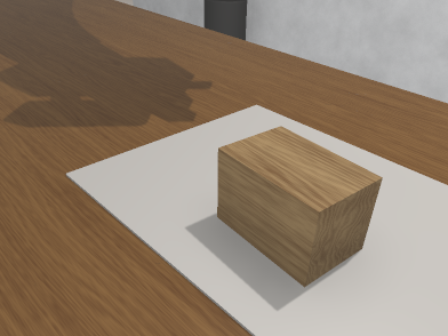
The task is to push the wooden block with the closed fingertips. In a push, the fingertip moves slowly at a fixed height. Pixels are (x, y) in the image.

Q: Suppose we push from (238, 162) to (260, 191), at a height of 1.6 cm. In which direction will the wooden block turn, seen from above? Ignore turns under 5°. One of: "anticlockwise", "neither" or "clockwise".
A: neither
